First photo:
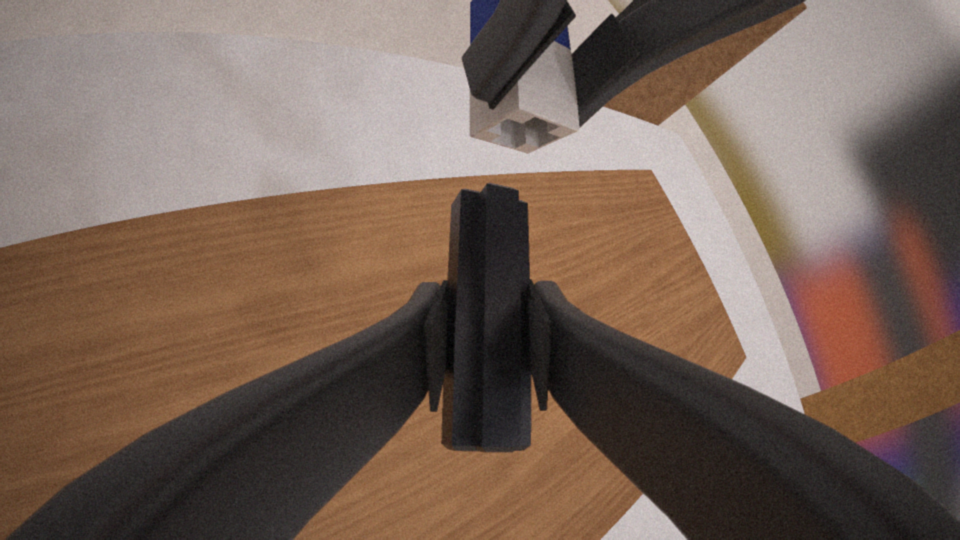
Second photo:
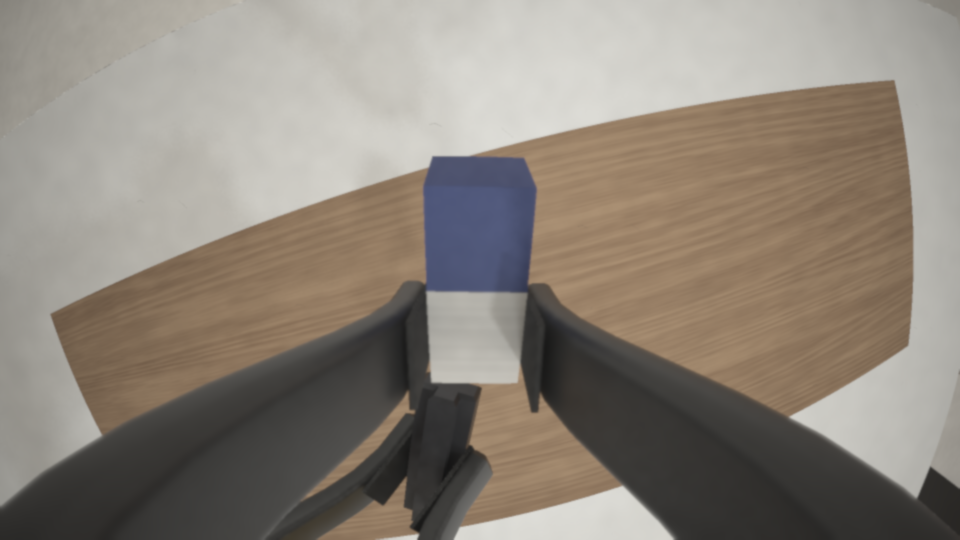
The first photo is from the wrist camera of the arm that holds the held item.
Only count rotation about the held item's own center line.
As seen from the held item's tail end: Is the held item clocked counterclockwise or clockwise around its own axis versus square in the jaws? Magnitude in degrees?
Clockwise, 21°
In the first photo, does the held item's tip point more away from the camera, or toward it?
Away
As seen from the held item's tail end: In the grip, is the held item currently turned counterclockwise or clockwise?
Clockwise
